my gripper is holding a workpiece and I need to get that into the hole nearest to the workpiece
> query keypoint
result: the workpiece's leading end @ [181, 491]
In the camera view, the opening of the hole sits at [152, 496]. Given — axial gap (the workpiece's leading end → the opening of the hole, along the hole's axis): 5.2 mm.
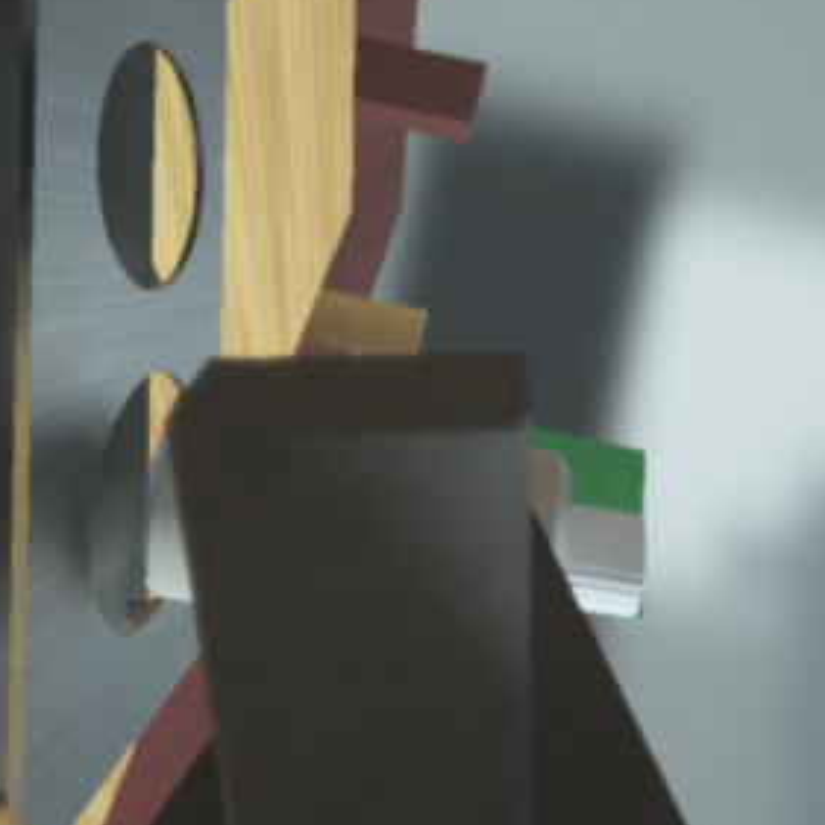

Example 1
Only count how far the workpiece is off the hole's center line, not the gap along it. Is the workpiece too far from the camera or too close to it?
Too close to the camera, by 2.4 mm.
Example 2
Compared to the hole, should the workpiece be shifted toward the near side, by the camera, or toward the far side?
Toward the far side, 2.4 mm.
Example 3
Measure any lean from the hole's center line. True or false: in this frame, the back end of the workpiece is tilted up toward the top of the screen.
False
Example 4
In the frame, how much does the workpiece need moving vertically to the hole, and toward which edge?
0.6 mm, toward the bottom edge
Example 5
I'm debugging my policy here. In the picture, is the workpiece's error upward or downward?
Upward
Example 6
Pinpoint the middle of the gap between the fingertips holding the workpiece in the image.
[462, 495]
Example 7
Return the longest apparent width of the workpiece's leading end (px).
176 px
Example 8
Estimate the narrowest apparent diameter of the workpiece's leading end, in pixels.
57 px
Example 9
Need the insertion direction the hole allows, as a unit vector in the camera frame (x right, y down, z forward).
[-1.00, -0.02, -0.03]
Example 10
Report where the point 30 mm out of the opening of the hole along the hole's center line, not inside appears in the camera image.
[350, 497]
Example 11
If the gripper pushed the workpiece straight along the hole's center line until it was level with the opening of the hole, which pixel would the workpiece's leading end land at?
[146, 491]
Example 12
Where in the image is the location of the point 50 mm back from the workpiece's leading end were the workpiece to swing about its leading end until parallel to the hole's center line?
[515, 494]
